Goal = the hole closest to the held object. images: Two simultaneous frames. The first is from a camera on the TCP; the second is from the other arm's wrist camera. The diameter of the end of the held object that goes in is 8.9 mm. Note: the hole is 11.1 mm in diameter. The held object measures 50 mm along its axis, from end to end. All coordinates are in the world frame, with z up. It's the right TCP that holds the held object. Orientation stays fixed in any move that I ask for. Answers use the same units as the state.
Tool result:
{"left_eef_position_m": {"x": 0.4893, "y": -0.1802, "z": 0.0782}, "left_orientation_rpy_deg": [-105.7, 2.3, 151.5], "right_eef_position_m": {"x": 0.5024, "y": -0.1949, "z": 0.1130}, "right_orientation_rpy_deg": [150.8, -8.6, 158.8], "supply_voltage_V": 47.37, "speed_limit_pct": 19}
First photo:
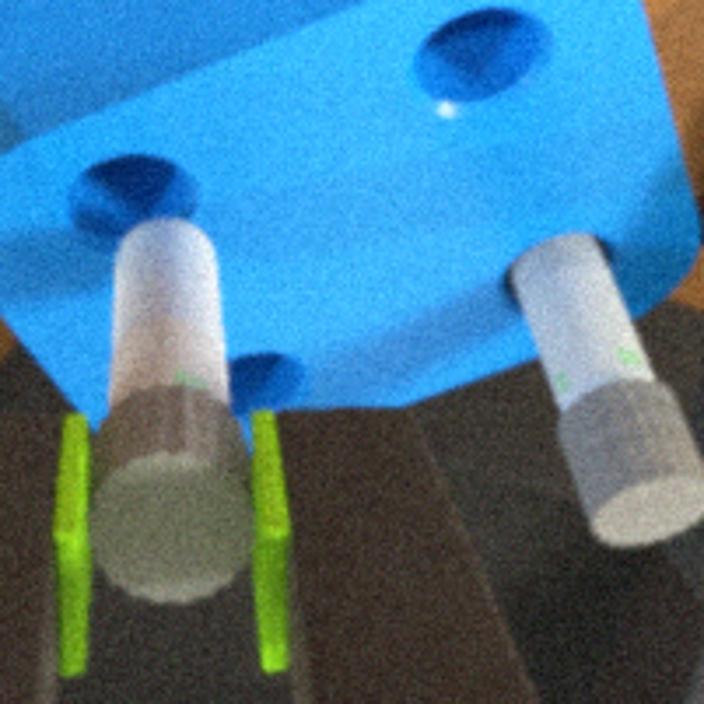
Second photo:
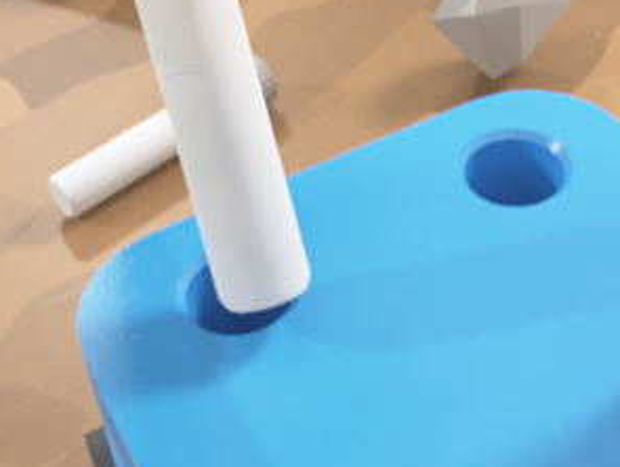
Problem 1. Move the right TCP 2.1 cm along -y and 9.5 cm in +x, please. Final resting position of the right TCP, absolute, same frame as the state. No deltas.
{"x": 0.5974, "y": -0.2159, "z": 0.1130}
